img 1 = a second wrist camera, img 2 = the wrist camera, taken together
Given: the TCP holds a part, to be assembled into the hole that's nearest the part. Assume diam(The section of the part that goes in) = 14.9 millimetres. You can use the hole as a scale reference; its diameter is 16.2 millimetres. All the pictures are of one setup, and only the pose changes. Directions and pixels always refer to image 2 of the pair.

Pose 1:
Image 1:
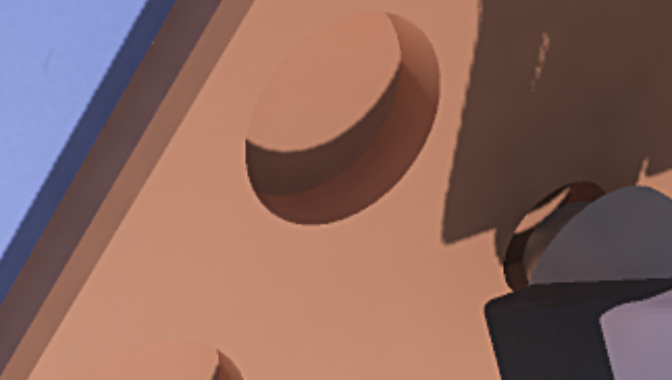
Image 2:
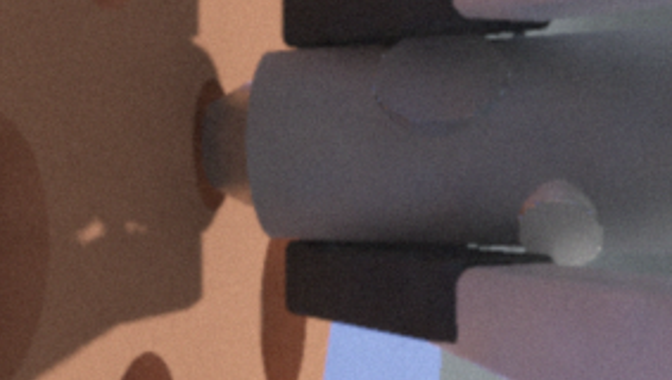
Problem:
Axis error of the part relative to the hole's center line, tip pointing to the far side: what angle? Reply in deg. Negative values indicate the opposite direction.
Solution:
0
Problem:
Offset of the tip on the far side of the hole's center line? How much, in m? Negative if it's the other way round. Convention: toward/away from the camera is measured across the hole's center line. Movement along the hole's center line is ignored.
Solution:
0.0000
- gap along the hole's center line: 0.0002 m

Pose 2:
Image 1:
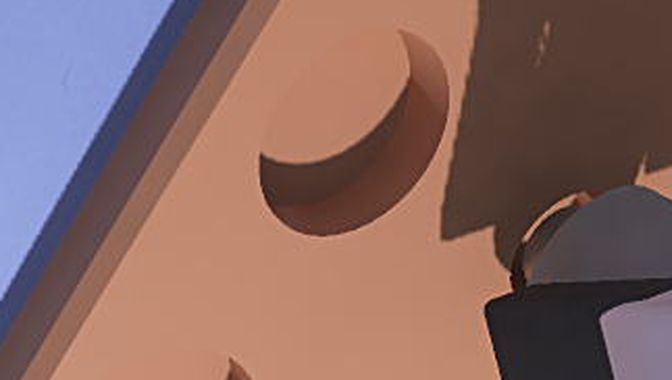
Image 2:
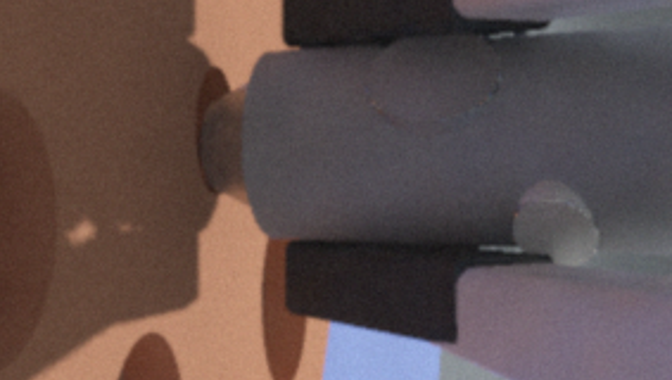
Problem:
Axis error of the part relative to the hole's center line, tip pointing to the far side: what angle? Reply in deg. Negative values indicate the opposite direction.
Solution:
2
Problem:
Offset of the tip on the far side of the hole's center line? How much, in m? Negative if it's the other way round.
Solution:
-0.0016
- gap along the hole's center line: 0.0004 m
